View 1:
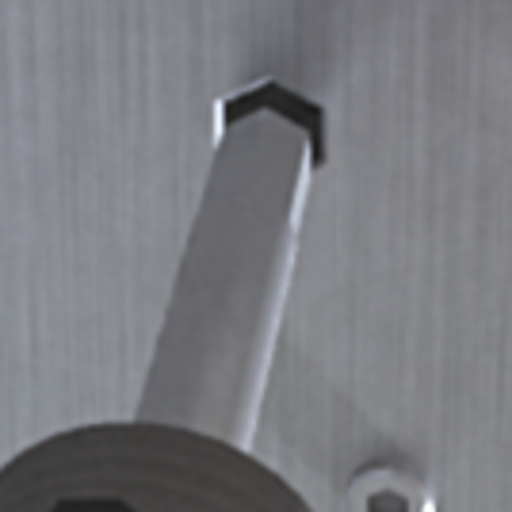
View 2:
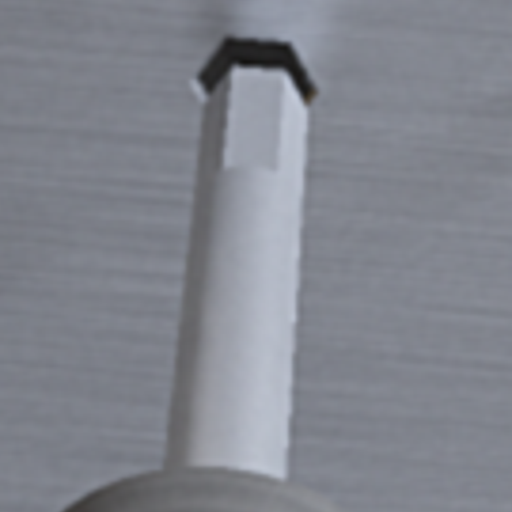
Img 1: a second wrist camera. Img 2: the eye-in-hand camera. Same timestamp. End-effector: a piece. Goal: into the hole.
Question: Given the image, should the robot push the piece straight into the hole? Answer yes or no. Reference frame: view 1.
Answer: Yes. It's lined up and straight, so push it straight in.
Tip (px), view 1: (267, 149)
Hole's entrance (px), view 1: (270, 133)
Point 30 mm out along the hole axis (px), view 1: (191, 430)
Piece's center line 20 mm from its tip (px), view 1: (216, 339)
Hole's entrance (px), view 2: (254, 86)
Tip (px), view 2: (255, 103)
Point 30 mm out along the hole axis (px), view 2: (222, 439)
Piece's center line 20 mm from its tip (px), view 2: (236, 328)
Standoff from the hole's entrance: 1.6 mm
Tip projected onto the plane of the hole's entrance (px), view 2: (257, 86)
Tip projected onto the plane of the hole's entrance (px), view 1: (270, 136)
